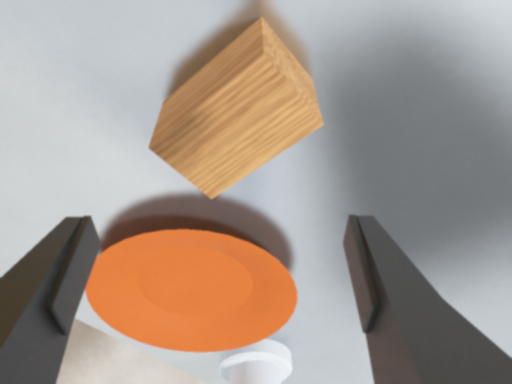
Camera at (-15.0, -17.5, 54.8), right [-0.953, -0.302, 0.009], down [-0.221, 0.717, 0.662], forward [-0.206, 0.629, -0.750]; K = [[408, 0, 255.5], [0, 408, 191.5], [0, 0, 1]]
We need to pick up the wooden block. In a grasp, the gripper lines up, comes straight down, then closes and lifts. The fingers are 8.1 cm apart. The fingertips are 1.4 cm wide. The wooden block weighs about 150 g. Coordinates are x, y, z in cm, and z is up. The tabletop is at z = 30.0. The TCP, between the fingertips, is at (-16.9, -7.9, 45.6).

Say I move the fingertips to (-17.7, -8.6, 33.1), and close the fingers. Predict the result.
It slips out as the fingers close.
